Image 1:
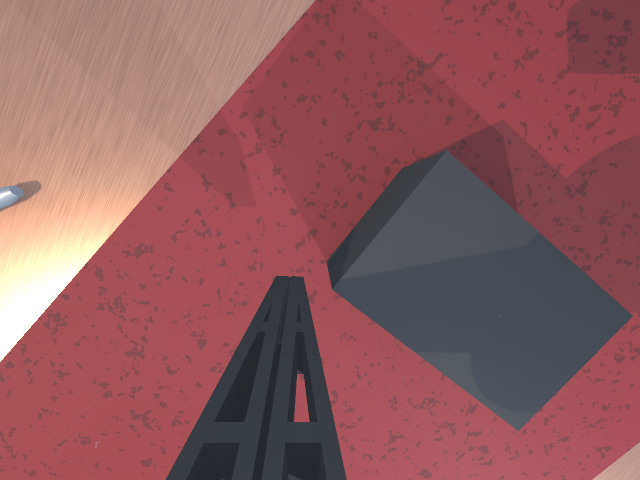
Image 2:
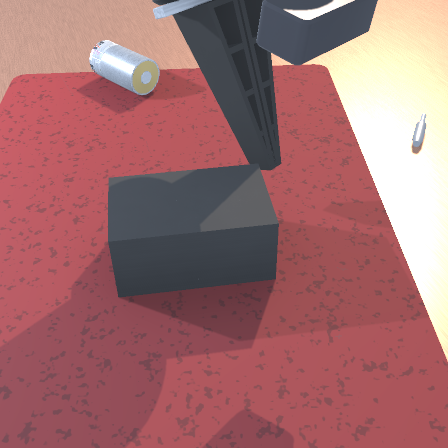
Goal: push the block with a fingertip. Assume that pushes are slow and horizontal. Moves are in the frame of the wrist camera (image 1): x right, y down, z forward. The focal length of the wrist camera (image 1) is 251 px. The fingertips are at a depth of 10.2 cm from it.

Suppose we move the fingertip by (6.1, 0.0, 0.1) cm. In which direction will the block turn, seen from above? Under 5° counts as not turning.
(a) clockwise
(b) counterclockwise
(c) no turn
a
